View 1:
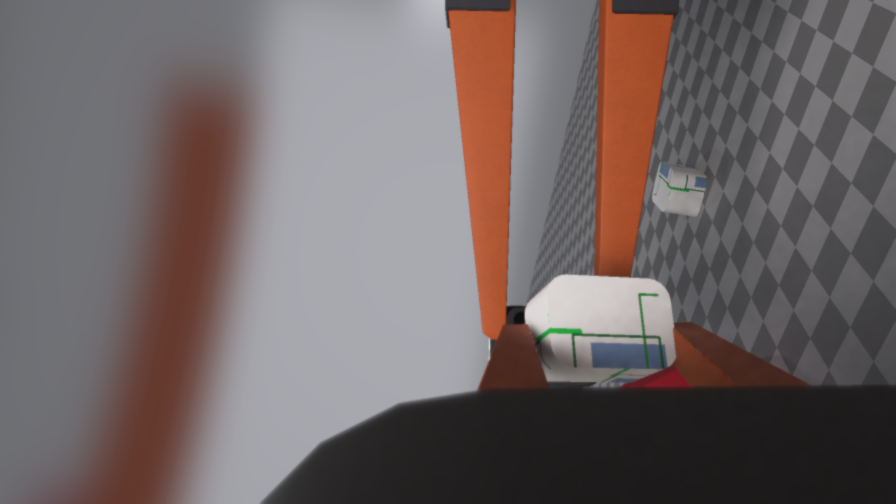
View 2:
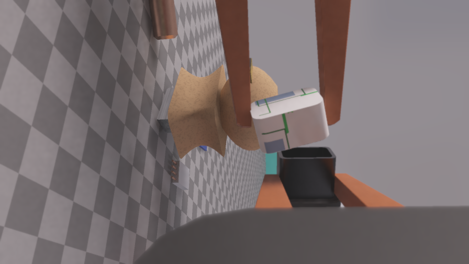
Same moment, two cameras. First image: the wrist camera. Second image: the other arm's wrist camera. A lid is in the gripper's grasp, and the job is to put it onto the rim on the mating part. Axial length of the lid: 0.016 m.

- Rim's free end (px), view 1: (555,339)
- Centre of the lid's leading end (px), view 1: (584,339)
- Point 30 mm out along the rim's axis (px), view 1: (571,327)
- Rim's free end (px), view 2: (305,152)
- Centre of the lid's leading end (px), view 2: (292,136)
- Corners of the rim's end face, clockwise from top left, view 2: (276,147), (329,146), (337,158), (280,158)
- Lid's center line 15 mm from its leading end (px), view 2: (285,104)
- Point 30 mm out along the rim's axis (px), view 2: (308,81)
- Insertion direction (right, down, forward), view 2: [0.02, 0.96, 0.28]
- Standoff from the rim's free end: 7.0 mm
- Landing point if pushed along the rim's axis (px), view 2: (291,152)
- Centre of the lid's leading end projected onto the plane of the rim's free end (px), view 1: (579,341)
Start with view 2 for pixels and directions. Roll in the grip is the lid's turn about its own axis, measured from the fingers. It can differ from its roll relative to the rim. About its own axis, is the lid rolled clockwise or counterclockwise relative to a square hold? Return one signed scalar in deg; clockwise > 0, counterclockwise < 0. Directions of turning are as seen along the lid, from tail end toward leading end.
-1
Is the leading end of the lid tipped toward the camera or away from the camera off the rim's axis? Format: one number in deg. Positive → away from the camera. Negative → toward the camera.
12
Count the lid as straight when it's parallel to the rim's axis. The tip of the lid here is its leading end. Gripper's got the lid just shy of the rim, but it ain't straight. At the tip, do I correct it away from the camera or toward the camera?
Toward
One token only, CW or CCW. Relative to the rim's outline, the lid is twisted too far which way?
CCW
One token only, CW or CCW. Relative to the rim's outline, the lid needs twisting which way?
CW
